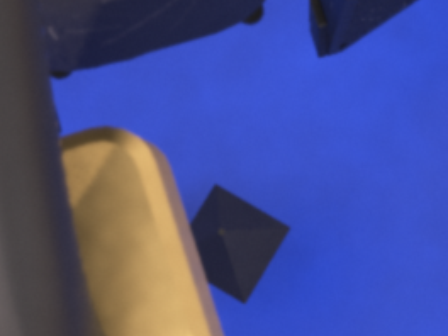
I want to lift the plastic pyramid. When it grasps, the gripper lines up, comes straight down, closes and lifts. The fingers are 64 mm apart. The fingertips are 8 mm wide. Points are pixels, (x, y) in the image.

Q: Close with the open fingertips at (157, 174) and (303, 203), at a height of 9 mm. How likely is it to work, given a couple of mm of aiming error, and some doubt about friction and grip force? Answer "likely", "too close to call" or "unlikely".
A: unlikely
